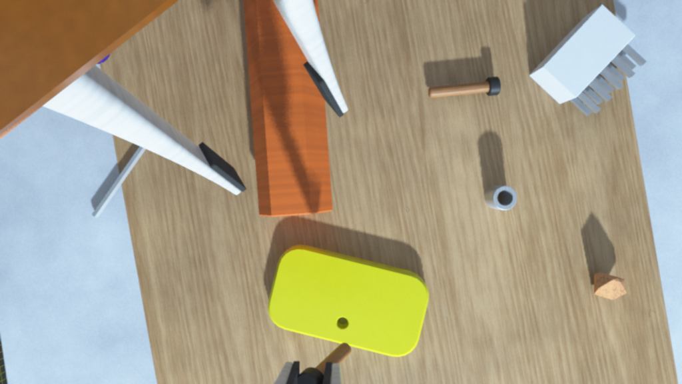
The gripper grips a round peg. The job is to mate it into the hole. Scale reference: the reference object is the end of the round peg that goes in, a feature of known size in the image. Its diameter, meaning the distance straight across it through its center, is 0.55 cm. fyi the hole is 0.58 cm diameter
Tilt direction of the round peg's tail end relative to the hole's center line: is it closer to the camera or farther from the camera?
Farther
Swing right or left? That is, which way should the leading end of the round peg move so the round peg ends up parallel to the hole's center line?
Left
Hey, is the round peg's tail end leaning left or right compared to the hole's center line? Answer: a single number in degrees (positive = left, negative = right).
+21
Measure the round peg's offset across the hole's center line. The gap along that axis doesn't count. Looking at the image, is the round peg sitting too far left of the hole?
No
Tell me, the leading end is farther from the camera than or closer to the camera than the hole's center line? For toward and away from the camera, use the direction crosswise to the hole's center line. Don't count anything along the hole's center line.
Closer
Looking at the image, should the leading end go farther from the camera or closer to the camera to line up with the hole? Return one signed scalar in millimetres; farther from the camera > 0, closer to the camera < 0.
+3.6
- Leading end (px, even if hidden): [345, 348]
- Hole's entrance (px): [342, 322]
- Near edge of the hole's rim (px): [342, 317]
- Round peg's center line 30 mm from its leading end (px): [314, 379]
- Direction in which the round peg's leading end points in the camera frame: [0.38, -0.03, 0.92]
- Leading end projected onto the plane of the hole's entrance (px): [347, 316]
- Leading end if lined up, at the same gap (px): [339, 356]
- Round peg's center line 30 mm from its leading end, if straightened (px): [344, 380]
